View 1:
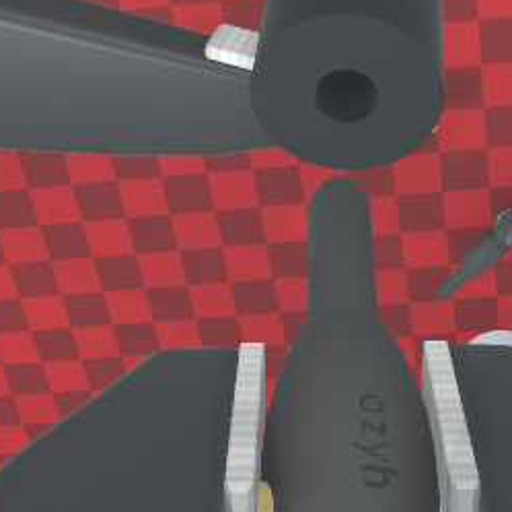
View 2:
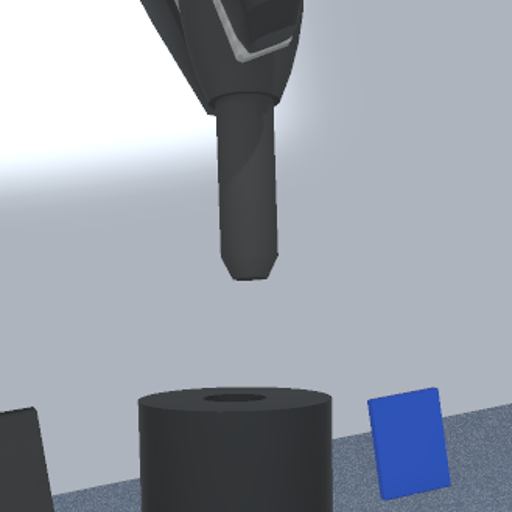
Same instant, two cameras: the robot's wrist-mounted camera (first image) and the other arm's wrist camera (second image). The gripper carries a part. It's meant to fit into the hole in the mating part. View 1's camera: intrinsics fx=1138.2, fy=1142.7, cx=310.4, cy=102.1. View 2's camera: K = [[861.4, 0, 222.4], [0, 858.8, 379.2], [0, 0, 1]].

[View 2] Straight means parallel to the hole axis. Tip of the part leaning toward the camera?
Yes
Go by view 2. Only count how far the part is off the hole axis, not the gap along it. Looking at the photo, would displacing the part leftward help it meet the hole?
Yes
